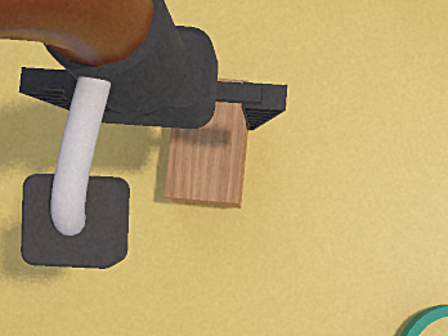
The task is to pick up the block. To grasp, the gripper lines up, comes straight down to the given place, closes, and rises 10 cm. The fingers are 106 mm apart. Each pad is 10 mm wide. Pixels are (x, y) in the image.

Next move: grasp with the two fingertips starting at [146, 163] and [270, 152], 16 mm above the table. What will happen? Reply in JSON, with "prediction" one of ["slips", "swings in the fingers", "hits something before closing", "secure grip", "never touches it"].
{"prediction": "secure grip"}
